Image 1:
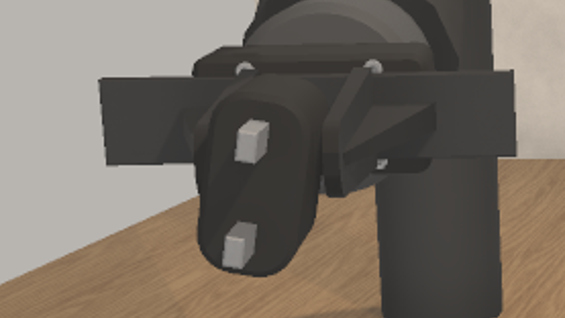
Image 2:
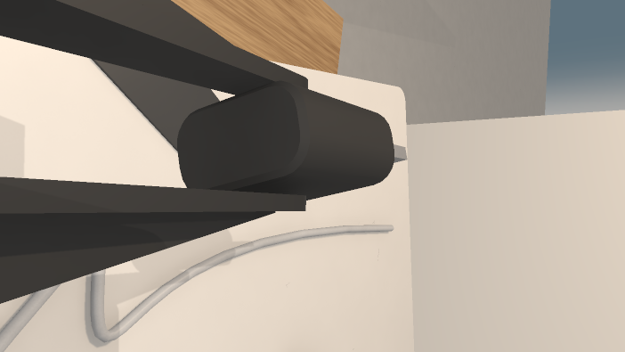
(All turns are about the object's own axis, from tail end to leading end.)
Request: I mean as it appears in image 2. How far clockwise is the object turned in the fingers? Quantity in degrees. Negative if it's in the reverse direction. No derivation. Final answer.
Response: -11

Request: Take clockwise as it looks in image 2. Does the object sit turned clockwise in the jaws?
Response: No
